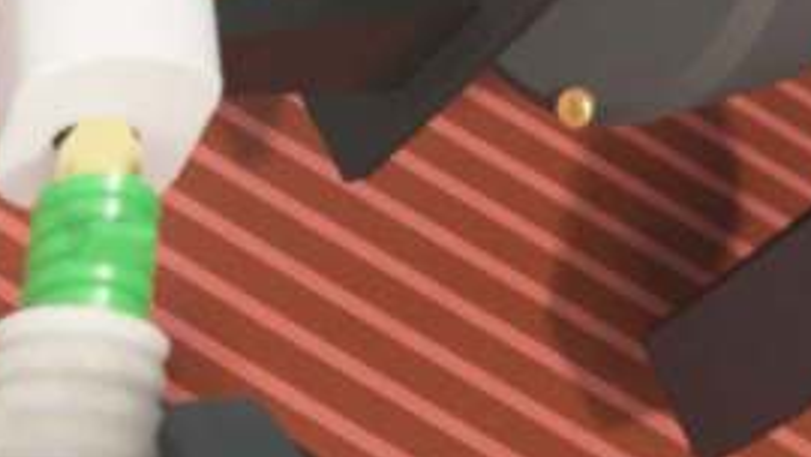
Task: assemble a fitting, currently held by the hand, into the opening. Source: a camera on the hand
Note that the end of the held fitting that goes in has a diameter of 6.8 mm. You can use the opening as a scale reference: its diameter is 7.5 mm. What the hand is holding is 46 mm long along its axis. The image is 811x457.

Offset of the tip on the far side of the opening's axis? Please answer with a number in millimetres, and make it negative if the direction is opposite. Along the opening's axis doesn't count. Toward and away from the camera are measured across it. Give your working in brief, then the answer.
Tip at (103, 128), opening at (95, 139)
Gap along the axis ≈ 0.4 mm
Pushed straight in, it lands at (103, 123)
Its miss has a component of 15.3 px towards the camera
Scale that way ≈ 5.35 px/mm
Offset = 15.3 / 5.35 = 2.9 mm
Answer: -2.9
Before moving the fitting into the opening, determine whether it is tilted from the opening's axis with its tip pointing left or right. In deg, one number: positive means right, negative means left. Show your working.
Tip at (103, 128)
20 mm back along its center line: (79, 352)
If it were straight, that would be at (112, 356)
The difference has a component of 32.7 px left
At about 12.91 px/mm, that's 32.7 / 12.91 = 2.5 mm
Its rear end leans asin(2.5 / 20) = 7° that way, so its tip points right
Answer: 7
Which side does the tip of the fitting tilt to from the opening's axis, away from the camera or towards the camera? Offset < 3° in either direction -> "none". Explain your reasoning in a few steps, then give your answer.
If it were straight, the fitting would be seen about 63° from end-on
It's seen about 61° from end-on
Its rear end leans 63 - 61 = 2° towards the camera, so its tip points away from the camera
Answer: none
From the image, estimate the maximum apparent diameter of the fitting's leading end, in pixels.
52
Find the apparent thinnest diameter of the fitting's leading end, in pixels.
25
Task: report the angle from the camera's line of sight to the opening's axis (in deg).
64
